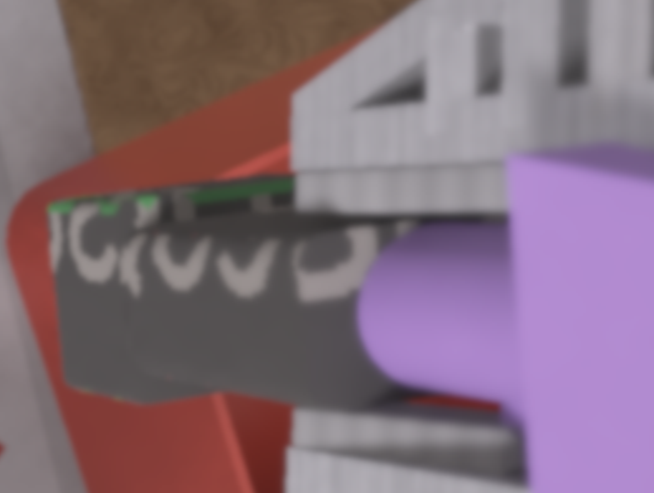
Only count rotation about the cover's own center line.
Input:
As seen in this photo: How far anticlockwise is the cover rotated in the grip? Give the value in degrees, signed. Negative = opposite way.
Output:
7
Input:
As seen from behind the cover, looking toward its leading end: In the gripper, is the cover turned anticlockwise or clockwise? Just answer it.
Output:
anticlockwise
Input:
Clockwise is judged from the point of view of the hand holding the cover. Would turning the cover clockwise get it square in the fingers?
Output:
yes
